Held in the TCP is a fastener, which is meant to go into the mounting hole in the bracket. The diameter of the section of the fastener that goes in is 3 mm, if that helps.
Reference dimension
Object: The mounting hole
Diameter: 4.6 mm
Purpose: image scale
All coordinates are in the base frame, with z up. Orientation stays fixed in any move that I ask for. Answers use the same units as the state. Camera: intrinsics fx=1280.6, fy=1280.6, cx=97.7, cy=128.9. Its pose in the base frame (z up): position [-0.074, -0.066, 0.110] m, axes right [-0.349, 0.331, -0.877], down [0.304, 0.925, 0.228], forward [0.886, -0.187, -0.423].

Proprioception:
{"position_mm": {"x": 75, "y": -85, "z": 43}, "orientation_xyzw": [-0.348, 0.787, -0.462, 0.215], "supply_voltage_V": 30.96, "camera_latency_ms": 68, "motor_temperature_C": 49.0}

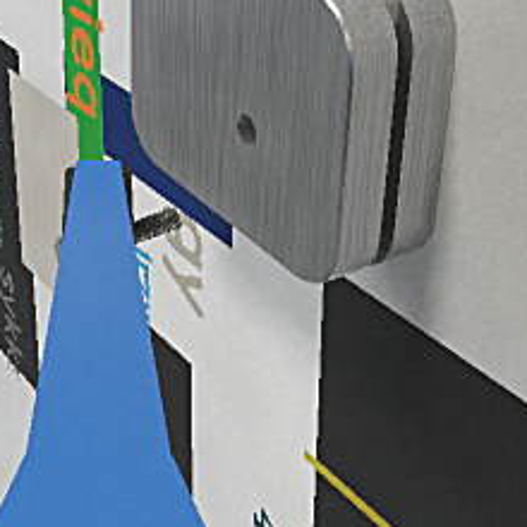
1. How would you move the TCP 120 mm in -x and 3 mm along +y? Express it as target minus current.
{"x": -120, "y": 3, "z": 0}
